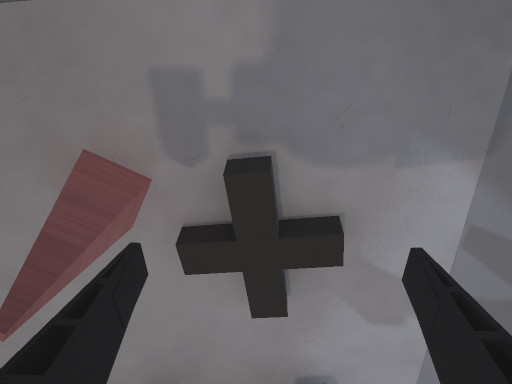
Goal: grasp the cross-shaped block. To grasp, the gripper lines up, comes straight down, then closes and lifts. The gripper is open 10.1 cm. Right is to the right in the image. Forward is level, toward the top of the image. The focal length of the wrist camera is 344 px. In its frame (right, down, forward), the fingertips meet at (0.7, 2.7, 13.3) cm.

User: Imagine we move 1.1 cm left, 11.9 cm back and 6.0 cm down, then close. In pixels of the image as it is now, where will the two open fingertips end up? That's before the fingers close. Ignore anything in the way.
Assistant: (185, 323) and (324, 327)

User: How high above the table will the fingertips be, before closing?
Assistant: 1.0 cm

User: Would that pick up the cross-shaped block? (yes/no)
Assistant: no
